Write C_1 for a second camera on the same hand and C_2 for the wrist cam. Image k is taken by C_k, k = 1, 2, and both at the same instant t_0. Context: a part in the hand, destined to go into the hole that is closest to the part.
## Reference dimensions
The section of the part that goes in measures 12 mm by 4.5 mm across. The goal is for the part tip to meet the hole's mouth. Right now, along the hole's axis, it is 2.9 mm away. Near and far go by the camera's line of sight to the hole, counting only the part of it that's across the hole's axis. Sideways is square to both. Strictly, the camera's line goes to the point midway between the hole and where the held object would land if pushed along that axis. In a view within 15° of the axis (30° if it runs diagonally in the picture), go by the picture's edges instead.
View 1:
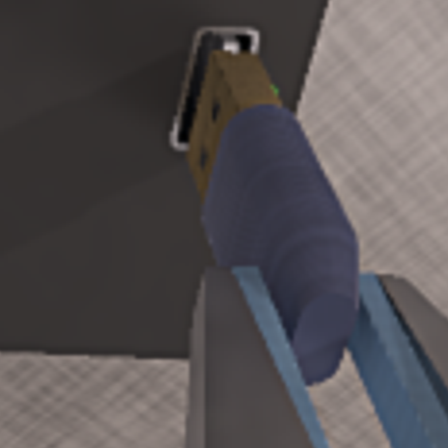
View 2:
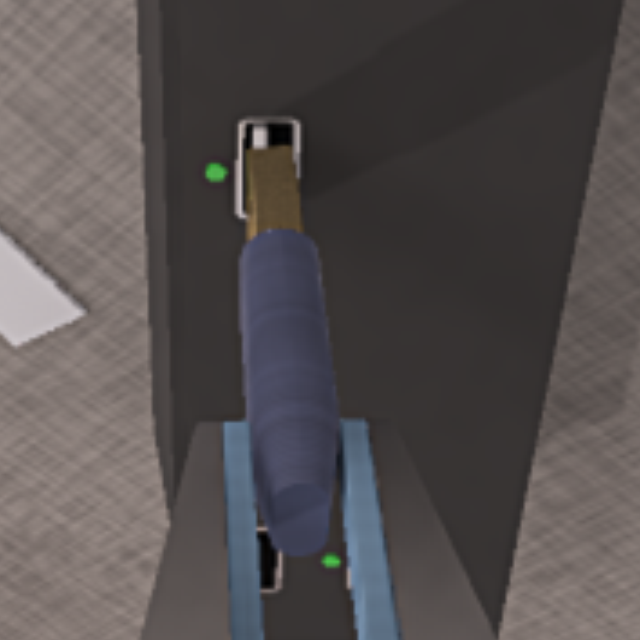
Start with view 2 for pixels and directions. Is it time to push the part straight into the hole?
Yes. It's lined up and straight, so guide it straight in.
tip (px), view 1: (220, 105)
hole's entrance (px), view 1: (213, 90)
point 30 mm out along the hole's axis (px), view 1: (291, 273)
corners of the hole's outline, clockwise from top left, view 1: (201, 30), (254, 34), (225, 146), (175, 144)
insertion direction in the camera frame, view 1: [-0.02, -0.60, 0.80]
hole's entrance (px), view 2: (268, 169)
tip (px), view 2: (269, 189)
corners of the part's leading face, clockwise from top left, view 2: (248, 145), (293, 144), (290, 232), (246, 233)
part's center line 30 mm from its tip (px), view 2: (294, 454)
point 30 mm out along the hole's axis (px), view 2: (291, 423)
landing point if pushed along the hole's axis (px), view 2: (268, 169)
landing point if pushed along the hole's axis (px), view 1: (213, 90)
